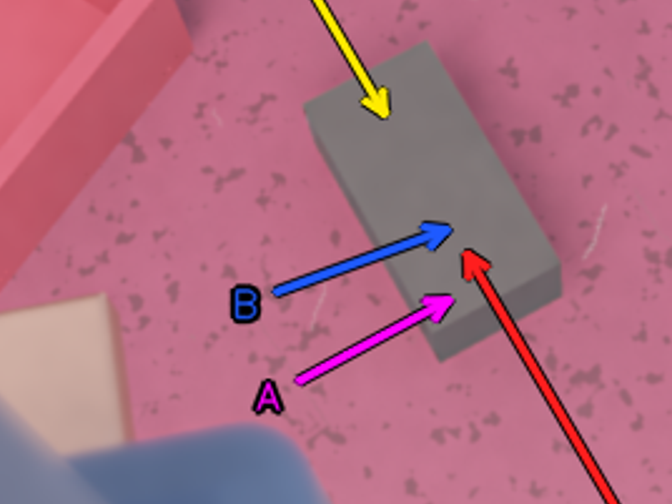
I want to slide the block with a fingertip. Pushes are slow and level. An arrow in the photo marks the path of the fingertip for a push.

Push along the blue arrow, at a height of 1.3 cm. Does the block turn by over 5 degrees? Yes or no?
Yes
